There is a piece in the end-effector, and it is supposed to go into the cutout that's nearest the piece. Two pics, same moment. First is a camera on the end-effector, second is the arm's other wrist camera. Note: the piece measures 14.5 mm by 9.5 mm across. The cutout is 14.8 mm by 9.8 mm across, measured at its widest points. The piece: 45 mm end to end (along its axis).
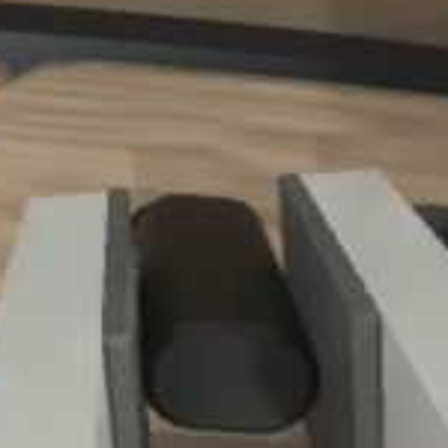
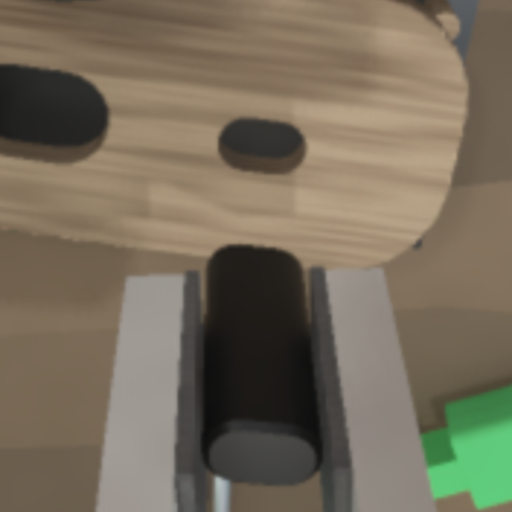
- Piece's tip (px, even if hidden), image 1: (200, 234)
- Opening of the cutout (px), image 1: (178, 239)
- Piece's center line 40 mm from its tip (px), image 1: (227, 361)
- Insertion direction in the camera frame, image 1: [-0.02, -0.33, 0.94]
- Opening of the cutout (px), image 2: (262, 146)
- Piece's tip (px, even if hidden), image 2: (254, 270)
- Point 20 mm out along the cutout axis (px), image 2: (264, 201)
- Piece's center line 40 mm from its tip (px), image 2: (261, 435)
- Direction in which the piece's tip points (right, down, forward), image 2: [-0.12, -0.40, 0.91]
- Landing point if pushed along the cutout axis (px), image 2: (251, 189)
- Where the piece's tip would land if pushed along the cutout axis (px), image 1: (188, 181)
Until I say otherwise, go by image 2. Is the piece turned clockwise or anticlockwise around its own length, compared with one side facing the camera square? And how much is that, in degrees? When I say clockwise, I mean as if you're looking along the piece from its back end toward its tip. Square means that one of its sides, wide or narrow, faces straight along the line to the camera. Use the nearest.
Clockwise, 10 degrees
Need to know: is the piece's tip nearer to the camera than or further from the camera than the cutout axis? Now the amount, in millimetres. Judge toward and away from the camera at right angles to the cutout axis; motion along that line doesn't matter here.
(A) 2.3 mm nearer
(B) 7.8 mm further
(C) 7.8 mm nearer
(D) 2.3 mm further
B
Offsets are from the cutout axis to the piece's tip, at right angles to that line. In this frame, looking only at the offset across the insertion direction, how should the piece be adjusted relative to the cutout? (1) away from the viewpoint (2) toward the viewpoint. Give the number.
2
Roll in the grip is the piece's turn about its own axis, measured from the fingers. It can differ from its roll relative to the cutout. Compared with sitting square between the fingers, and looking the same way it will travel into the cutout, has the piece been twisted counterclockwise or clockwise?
clockwise
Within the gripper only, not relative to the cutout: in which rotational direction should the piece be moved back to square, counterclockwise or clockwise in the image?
Counterclockwise
